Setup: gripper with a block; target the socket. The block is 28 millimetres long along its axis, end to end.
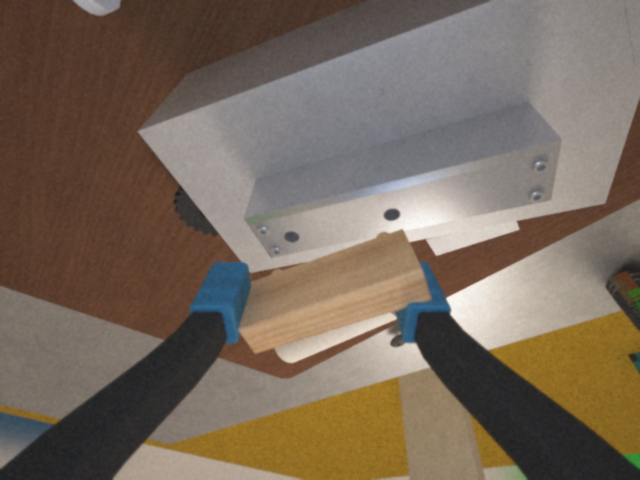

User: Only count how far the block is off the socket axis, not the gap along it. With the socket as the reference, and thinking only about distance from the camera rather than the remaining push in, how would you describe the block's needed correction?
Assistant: Closer to the camera
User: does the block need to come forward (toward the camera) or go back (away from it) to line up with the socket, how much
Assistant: forward, 1 mm
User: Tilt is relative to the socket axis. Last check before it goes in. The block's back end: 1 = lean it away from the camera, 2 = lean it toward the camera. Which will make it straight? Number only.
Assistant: 1
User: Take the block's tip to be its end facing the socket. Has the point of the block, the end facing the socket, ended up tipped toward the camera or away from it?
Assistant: Away from it
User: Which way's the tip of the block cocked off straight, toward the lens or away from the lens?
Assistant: Away
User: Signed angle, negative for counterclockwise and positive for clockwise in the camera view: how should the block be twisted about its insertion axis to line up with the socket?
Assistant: 3.3°
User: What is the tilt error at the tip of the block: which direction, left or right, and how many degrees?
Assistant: Left, 2.8°
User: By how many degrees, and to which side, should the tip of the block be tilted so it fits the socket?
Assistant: 2.8° to the right
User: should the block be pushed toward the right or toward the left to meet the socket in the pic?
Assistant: toward the right
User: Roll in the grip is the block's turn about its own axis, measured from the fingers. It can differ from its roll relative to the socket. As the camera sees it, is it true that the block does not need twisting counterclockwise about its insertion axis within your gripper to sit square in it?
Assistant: Yes
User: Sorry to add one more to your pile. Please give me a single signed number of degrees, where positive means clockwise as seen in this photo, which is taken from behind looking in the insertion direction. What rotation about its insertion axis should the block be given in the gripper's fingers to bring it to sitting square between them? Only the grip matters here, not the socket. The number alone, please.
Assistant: 22.5
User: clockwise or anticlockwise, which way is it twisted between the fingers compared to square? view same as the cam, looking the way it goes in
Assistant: anticlockwise
